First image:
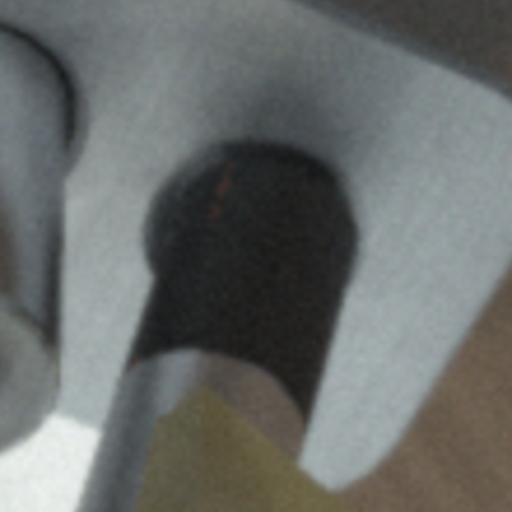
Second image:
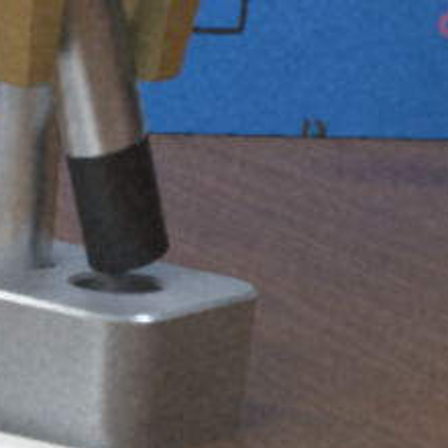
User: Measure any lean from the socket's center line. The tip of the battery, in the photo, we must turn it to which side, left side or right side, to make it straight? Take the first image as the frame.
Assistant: left

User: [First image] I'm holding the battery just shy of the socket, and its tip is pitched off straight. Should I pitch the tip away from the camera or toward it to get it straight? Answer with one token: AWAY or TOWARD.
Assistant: AWAY

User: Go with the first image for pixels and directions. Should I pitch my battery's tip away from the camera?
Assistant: Yes.

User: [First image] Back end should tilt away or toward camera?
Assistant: toward

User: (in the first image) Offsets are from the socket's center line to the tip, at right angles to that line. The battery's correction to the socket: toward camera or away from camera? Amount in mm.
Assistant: Away from camera, 2.3 mm.

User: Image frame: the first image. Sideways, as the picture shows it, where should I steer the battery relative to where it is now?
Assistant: Further left

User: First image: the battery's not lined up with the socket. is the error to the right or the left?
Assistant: to the right

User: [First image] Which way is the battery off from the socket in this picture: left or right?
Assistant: right
